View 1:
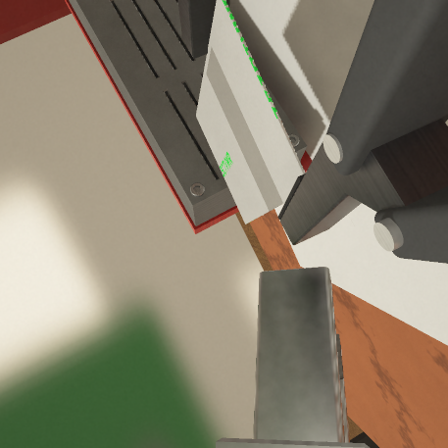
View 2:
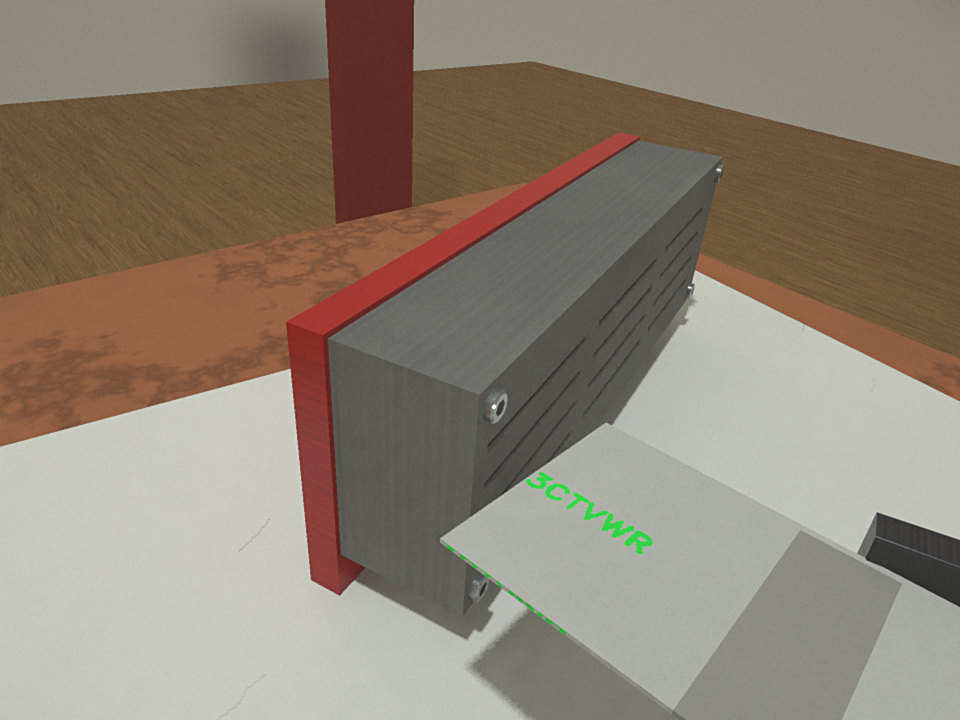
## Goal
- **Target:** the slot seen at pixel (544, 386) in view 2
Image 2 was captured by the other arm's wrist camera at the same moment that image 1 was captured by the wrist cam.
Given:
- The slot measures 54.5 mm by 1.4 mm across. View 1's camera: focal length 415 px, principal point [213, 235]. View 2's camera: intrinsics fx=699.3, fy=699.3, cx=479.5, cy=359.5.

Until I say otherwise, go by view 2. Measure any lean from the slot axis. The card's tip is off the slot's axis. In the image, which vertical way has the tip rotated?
Up
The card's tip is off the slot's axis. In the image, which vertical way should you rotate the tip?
Down
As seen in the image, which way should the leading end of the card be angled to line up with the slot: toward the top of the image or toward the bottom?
bottom
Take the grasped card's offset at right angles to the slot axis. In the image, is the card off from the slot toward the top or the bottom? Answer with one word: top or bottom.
bottom
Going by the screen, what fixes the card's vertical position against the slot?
Bring it higher
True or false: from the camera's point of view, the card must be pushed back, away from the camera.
True
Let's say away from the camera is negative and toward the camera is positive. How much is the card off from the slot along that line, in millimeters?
+21.1 mm
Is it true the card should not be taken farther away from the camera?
No
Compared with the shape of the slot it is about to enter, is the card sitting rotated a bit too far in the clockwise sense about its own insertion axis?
Yes
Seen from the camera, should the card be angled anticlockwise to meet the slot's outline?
Yes
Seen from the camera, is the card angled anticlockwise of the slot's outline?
No
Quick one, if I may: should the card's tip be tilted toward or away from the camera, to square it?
Toward
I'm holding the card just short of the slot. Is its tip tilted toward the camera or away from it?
Away from the camera.
